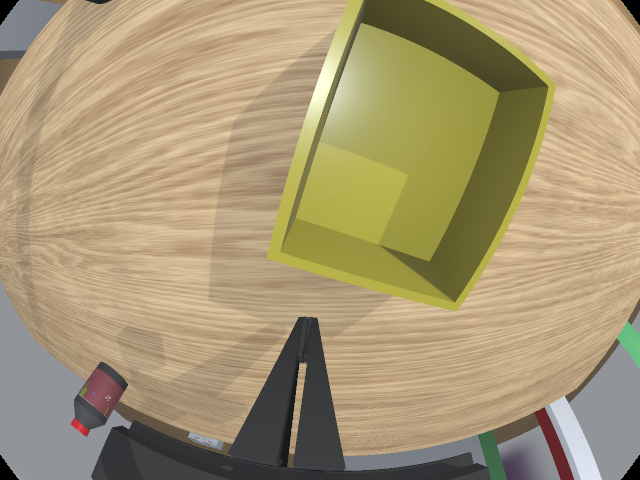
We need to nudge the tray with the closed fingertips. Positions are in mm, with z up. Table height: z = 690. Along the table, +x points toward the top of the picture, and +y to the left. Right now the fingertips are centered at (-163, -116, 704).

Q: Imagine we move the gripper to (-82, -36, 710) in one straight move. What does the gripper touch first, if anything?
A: Nothing

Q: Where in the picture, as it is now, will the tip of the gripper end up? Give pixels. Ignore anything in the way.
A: (138, 177)

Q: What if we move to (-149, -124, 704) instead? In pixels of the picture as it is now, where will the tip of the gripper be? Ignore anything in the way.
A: (324, 302)

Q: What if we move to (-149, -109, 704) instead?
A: (294, 301)

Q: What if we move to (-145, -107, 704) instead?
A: (288, 295)

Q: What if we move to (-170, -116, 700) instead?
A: (309, 325)
